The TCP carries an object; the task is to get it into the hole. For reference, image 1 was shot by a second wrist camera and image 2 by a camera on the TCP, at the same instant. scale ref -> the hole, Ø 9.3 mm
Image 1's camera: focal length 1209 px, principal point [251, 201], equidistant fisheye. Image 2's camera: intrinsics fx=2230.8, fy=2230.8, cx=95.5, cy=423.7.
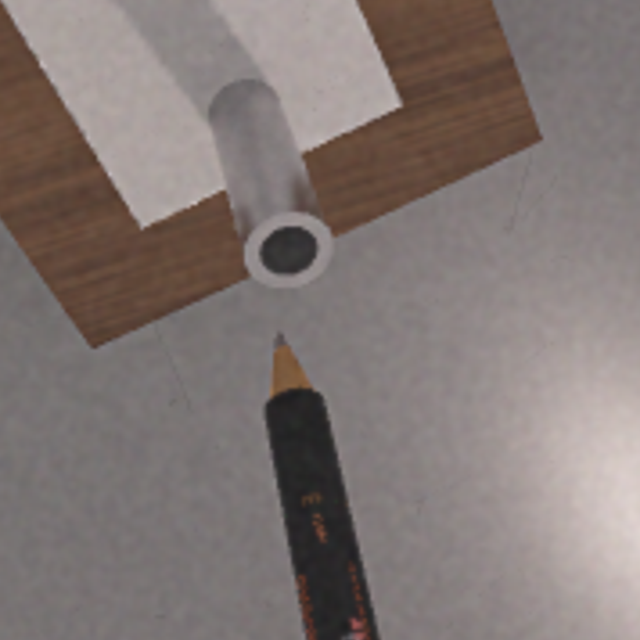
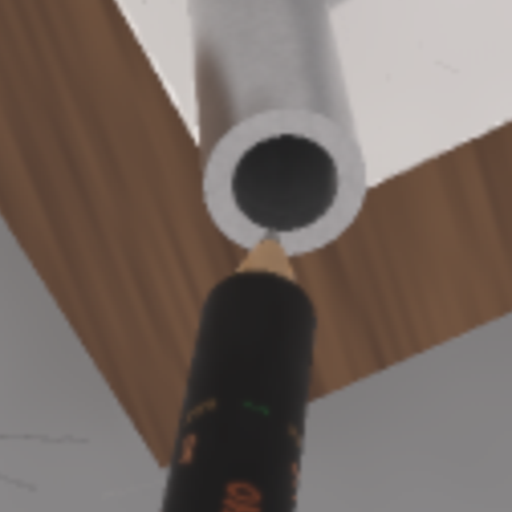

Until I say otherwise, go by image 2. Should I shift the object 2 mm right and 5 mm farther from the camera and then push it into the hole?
Not yet. Swing the object's rear end 8° right, pivoting on its leading end. Then make that move, and guide it straight in.
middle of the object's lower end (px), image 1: [279, 334]
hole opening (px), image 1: [288, 251]
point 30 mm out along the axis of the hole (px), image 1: [327, 374]
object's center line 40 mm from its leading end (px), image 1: [327, 566]
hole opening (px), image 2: [285, 183]
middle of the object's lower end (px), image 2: [272, 233]
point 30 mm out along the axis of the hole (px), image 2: [313, 361]
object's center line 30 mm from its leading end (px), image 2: [240, 436]
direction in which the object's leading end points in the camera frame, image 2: [0.14, -0.53, 0.84]
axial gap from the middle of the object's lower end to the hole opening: 18 mm
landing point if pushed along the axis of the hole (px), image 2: [258, 138]
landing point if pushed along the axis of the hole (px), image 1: [260, 265]
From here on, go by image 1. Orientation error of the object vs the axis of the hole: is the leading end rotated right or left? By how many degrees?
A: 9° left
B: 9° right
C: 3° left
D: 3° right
D
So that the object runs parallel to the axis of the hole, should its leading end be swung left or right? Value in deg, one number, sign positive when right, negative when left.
-3
